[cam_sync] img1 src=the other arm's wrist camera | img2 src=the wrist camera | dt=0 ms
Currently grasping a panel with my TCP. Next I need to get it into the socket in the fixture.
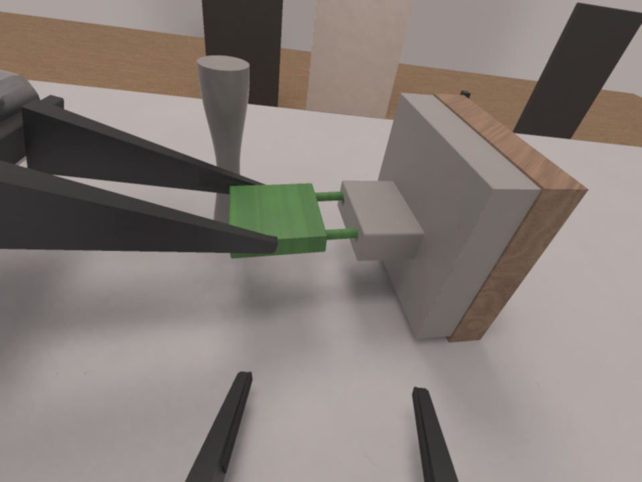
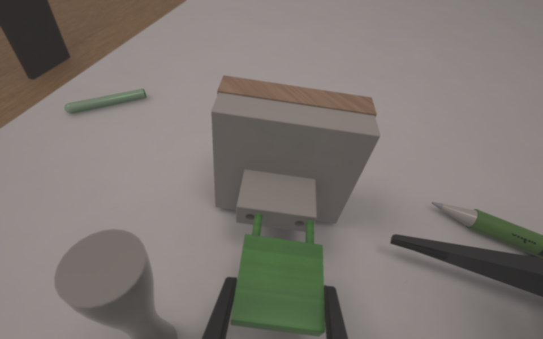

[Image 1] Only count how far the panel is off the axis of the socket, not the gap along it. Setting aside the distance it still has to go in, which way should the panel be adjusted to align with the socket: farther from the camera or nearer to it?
Farther
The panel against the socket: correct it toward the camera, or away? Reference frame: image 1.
away
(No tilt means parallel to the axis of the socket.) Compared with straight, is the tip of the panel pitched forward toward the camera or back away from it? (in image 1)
The tip is pitched forward toward the camera.
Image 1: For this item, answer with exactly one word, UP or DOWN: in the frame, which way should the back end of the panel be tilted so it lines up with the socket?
UP
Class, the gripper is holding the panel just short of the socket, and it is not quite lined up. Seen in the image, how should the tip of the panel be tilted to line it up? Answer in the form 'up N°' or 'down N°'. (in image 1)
down 3°
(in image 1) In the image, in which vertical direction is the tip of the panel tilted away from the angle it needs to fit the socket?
Up
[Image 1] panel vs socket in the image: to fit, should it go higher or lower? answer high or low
low
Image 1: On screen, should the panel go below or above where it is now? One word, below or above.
below
